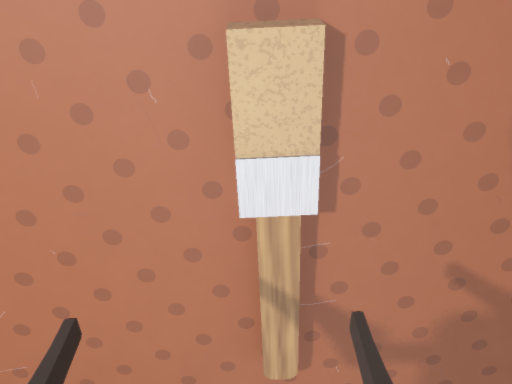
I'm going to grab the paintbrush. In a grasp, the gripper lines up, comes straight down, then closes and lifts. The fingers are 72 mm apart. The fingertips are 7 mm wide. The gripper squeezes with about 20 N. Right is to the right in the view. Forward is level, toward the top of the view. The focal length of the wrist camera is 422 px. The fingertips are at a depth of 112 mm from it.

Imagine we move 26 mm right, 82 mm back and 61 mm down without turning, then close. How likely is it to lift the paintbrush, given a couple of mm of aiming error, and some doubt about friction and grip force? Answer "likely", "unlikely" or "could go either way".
could go either way

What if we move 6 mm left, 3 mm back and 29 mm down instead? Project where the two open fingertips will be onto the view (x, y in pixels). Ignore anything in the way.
(93, 262) and (313, 257)

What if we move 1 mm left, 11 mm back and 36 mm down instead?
(116, 267) and (321, 262)

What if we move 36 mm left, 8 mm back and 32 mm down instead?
(8, 268) and (222, 263)

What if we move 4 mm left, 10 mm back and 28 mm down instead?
(101, 278) and (315, 274)

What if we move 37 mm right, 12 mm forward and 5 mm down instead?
(217, 278) and (491, 272)
